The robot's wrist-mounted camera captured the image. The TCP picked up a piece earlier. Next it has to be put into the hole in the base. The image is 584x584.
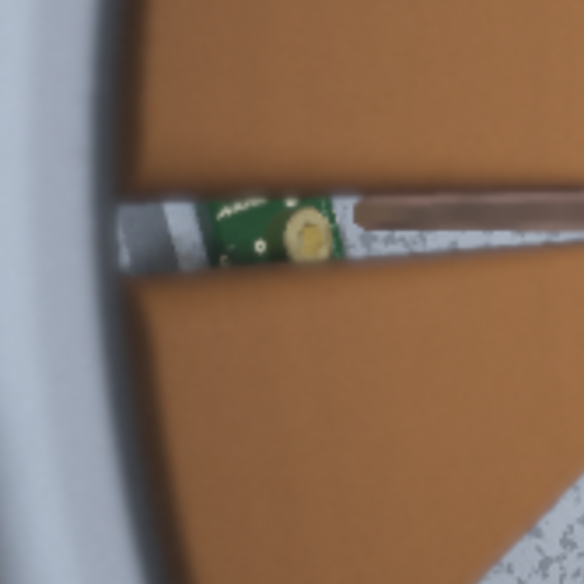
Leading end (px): [362, 213]
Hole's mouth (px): [310, 239]
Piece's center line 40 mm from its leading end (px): [541, 211]
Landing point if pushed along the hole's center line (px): [322, 216]
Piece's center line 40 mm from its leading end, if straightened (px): [560, 197]
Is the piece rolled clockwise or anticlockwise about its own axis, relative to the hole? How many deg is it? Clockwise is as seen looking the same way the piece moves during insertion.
Unclear from this view: probably between 44° clockwise and 10° clockwise. A closer look or another angle would help.
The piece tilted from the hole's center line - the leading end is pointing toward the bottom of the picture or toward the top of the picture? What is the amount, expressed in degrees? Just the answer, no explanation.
Up, 2°
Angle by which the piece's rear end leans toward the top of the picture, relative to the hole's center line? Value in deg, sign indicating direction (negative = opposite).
-2
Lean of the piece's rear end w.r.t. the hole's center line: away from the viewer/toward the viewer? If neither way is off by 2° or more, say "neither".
Toward
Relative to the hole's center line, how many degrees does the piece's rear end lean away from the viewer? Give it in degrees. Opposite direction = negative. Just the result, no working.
-5
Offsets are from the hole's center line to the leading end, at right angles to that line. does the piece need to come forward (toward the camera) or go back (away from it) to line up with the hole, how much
forward, 3 mm
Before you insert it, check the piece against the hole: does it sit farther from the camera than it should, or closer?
Farther
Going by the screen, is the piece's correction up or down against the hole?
The correction is down on the screen.
